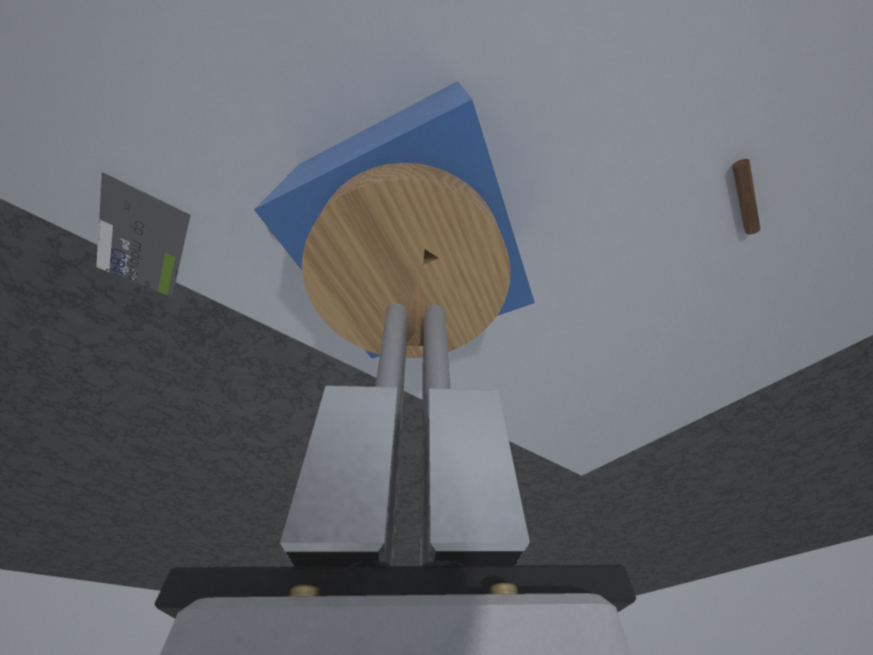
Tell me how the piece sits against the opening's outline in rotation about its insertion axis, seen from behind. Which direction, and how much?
Clockwise, 27 degrees
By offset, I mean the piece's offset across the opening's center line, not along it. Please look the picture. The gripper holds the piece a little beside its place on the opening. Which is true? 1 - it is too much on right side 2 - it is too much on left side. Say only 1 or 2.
2
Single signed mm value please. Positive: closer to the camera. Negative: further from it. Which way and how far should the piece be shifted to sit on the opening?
5.1
